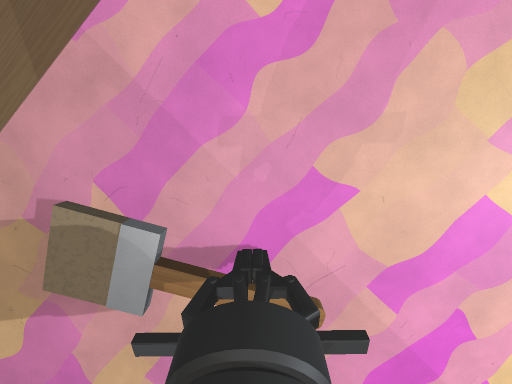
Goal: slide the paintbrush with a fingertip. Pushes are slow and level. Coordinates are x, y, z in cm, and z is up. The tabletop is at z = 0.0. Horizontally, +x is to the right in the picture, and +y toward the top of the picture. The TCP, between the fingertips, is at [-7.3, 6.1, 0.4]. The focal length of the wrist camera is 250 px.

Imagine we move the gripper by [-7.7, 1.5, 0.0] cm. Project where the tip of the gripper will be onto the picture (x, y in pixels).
[140, 234]

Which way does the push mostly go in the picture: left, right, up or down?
left

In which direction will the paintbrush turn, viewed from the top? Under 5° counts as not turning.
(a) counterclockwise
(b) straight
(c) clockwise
a

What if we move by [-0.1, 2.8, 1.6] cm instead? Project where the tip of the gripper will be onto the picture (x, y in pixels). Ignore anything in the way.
[250, 225]
